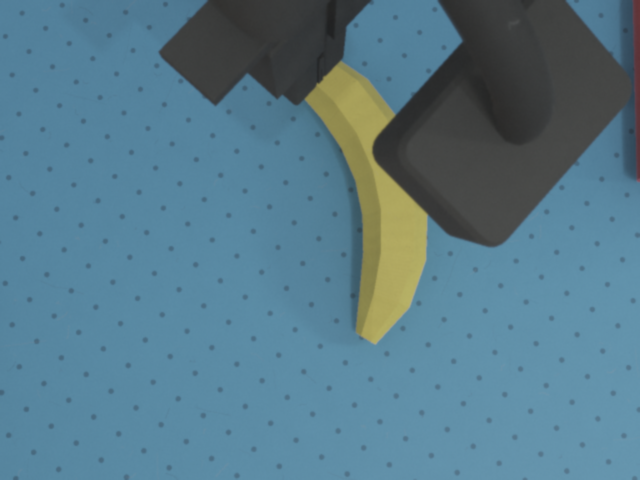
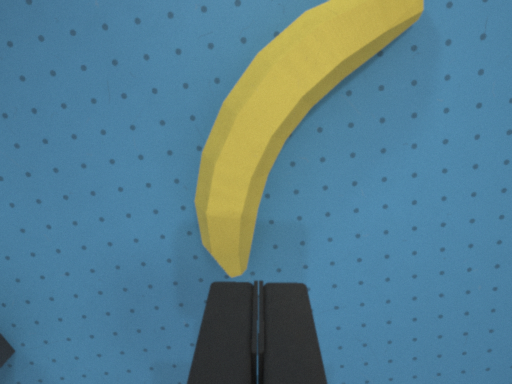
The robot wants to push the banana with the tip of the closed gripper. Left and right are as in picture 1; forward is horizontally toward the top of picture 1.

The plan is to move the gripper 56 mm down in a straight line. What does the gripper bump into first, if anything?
The banana
